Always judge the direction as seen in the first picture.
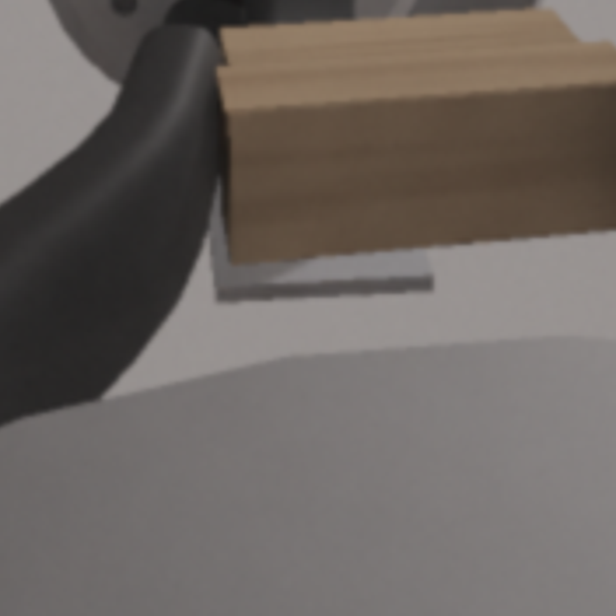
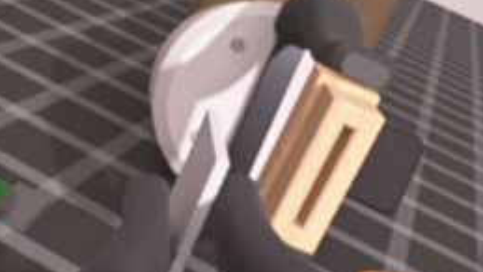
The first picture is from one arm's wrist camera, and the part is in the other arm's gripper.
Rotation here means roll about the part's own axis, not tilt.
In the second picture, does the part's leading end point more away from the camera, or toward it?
Away
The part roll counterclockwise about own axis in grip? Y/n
Yes
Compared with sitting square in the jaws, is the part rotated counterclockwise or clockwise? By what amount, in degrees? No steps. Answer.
21° counterclockwise
